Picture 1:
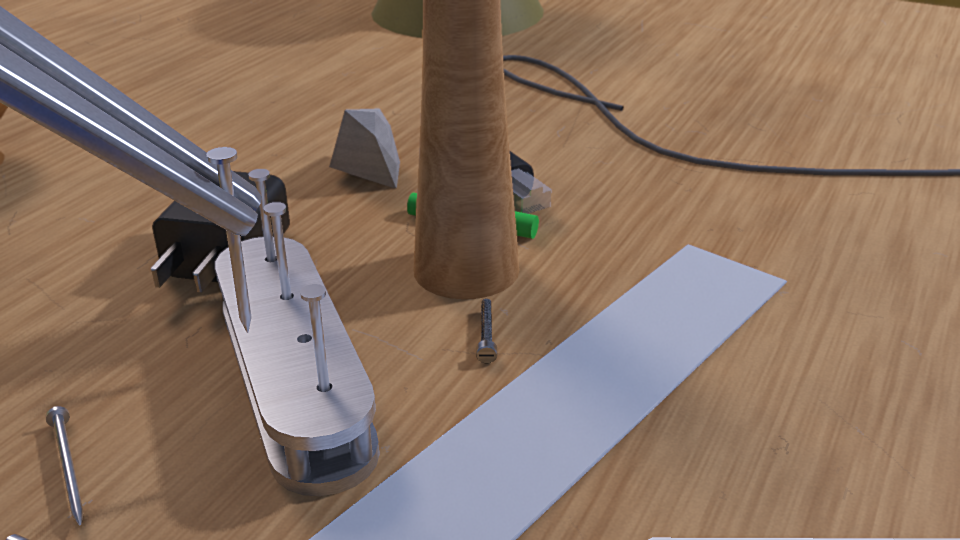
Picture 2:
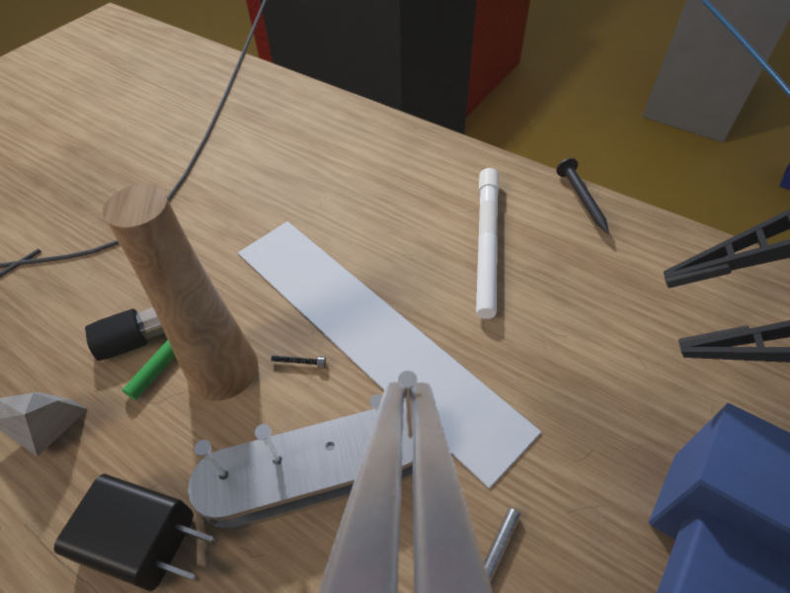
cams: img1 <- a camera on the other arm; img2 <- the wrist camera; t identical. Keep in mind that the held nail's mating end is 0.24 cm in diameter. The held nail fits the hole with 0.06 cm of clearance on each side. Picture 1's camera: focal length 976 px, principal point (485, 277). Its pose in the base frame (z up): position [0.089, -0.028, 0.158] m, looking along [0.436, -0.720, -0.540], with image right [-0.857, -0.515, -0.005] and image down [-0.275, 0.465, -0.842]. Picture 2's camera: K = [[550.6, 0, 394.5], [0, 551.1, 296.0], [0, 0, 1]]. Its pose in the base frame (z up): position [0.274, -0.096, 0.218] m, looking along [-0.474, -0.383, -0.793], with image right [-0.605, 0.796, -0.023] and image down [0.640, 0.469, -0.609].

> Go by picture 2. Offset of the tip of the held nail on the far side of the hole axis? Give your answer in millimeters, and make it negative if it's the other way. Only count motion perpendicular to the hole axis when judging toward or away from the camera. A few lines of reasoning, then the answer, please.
Picture 2: tip at (410, 438), hole at (330, 446)
Picture 1: tip at (247, 332), hole at (304, 338)
Let g be the gap along the axis, d the offset away from picture 2's camera, and s the offset to the right in picture 2
s ≈ 28.6 mm
In picture 2 it looks -6.1 mm out along the axis: 0.4 g + 0.9 d - 0.15 s = -6.1
In picture 1 it looks 2.8 mm out along the axis: 0.81 g + 0.03 d - 0.58 s = 2.8
Solving: g = 24.4 mm, d = -12.9 mm
So: -12.9
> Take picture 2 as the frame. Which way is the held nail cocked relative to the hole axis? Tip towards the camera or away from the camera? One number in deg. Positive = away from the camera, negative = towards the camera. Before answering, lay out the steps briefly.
If it were straight, the held nail would be seen about 23° from end-on
It's seen about 24° from end-on
Its top leans 24 - 23 = 1° away from the camera, so its tip points towards the camera
So: -1
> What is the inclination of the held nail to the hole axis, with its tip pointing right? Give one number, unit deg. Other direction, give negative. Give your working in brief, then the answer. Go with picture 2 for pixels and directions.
Tip at (410, 438)
30 mm back along its center line: (408, 395)
If it were straight, that would be at (410, 396)
The difference has a component of 1.6 px left
At about 3.4 px/mm, that's 1.6 / 3.4 = 0.5 mm
Its top leans asin(0.5 / 30) = 1° that way, so its tip points right
So: 1
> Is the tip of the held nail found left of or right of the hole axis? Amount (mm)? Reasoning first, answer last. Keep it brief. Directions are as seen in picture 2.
Tip at (410, 438), hole at (330, 446)
Gap along the axis ≈ 24.4 mm
Pushed straight in, it lands at (410, 464)
Its miss has a component of 76.6 px right
Scale that way ≈ 2.67 px/mm
Offset = 76.6 / 2.67 = 28.7 mm
So: right, 28.7 mm
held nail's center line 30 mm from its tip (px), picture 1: (228, 200)
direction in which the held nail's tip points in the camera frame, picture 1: [-0.01, 0.85, 0.52]
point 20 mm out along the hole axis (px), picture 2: (323, 423)
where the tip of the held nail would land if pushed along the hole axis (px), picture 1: (262, 423)
